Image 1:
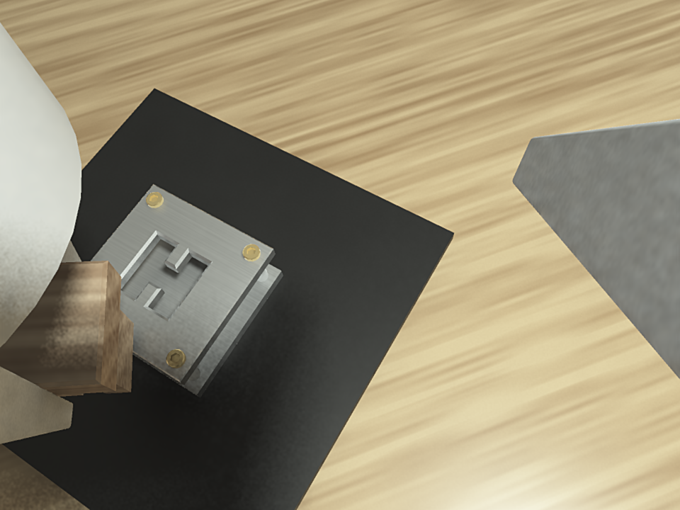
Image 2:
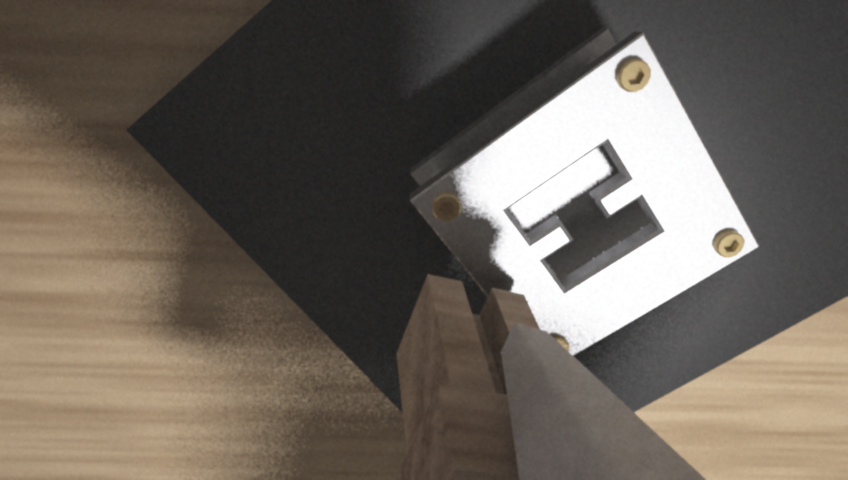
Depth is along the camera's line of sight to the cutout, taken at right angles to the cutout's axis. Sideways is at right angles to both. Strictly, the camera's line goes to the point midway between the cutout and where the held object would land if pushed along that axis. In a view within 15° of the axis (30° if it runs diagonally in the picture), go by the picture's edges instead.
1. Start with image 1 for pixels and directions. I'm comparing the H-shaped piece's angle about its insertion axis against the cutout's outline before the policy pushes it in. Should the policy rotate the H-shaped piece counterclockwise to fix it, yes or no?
No.
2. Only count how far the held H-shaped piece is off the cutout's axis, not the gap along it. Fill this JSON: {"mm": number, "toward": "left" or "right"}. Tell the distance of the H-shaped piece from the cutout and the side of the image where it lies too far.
{"mm": 16.1, "toward": "left"}
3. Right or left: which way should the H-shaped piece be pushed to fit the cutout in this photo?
It should be pushed to the right.
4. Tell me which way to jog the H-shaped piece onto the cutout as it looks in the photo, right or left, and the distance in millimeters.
Right, 16.1 millimeters
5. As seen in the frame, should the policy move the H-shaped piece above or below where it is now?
Above
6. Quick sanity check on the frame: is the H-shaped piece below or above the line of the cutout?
Below
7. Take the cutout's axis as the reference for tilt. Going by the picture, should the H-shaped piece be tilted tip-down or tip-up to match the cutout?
tip-down
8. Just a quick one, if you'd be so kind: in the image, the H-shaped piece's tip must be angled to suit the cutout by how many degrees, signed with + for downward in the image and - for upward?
+5.0°
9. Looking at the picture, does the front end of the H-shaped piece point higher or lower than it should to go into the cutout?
higher
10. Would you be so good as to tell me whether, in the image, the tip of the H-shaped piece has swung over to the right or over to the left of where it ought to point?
It has swung 8.3° over to the left.
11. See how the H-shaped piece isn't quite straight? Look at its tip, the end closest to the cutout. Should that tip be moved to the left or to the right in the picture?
Right
